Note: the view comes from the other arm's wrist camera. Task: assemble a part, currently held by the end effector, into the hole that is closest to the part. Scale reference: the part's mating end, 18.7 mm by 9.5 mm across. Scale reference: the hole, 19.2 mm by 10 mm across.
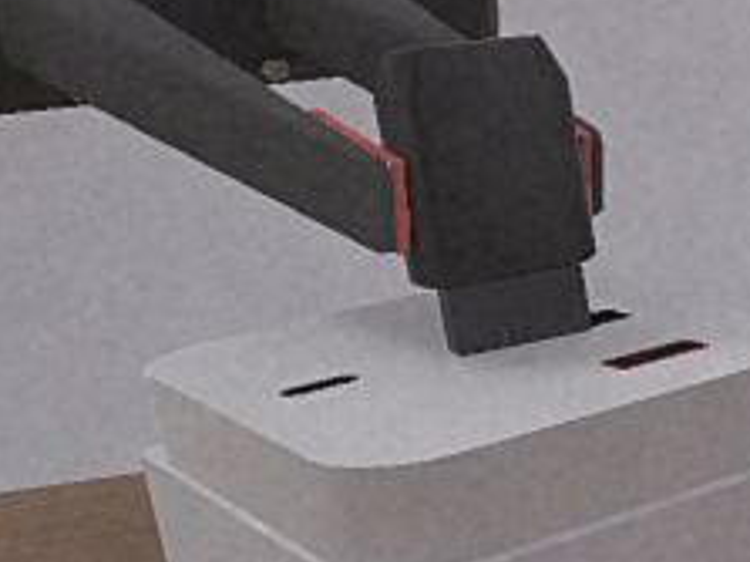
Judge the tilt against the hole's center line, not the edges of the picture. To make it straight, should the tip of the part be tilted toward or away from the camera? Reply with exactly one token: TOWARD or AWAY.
AWAY
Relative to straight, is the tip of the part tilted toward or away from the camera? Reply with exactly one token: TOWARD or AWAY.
TOWARD
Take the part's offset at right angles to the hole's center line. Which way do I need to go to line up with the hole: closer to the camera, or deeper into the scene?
Deeper into the scene.
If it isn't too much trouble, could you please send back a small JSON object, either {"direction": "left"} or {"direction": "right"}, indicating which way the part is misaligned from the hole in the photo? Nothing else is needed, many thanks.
{"direction": "left"}
